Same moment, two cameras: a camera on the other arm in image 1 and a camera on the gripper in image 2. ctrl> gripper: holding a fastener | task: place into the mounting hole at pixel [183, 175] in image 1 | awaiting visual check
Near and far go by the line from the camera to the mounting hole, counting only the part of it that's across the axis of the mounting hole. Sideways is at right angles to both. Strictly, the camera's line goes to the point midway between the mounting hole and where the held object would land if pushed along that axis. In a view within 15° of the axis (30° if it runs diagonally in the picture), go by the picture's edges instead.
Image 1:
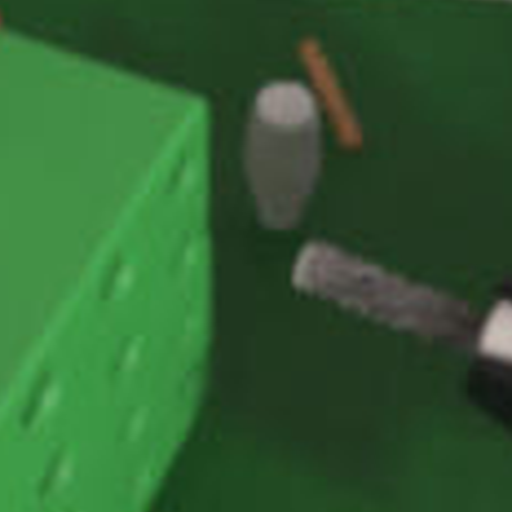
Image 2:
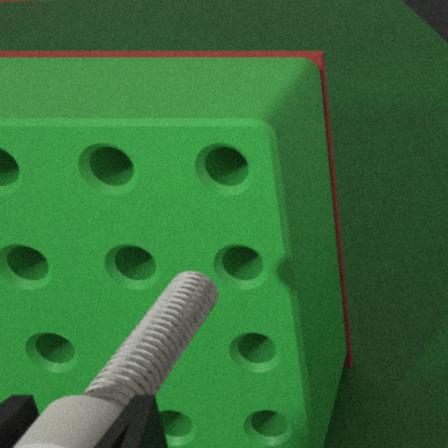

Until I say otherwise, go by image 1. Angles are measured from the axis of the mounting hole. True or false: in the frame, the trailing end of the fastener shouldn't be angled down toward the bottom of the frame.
True
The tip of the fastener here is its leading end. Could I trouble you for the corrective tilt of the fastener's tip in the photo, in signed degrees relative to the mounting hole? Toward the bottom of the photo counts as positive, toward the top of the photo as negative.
+1.6°
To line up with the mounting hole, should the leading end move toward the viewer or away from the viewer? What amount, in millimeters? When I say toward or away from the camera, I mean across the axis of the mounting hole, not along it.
Toward, 14.9 mm
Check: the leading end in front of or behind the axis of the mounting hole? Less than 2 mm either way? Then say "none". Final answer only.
Behind
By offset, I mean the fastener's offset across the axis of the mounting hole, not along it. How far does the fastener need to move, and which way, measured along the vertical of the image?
9.4 mm toward the top
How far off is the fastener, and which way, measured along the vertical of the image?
9.4 mm toward the bottom
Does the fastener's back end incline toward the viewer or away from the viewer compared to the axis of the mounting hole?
Toward
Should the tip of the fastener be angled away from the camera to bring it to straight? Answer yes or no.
no
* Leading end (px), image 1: (304, 263)
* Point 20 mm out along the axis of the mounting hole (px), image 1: (260, 203)
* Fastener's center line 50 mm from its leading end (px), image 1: (508, 347)
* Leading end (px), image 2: (195, 290)
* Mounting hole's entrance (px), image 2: (224, 169)
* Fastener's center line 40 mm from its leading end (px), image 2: (107, 412)
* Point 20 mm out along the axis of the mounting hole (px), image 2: (197, 204)
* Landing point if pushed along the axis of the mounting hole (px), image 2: (236, 224)
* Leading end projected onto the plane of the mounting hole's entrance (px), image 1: (186, 218)
